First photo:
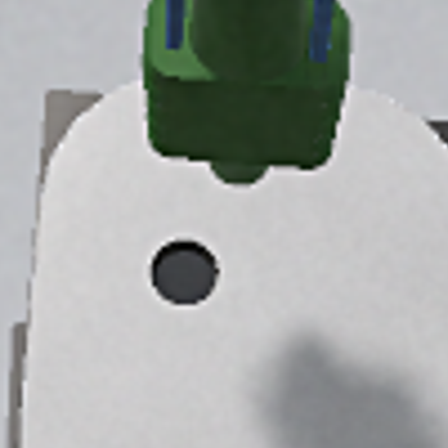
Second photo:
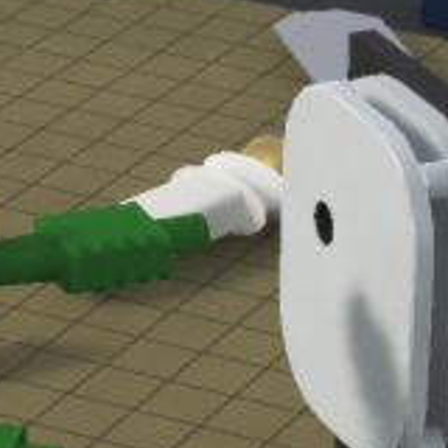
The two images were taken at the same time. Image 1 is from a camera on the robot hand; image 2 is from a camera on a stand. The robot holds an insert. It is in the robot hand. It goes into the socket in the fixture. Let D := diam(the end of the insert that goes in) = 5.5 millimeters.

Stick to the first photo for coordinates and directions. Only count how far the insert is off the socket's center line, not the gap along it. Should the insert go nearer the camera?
Yes
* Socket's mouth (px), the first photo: (184, 272)
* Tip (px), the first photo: (239, 156)
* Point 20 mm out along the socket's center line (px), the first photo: (182, 203)
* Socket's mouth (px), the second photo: (323, 223)
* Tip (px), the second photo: (202, 231)
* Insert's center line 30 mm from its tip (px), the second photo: (2, 263)
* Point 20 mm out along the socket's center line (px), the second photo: (197, 243)
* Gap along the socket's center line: 21.3 mm
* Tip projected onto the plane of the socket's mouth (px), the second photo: (338, 209)
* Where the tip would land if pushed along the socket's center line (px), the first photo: (233, 236)
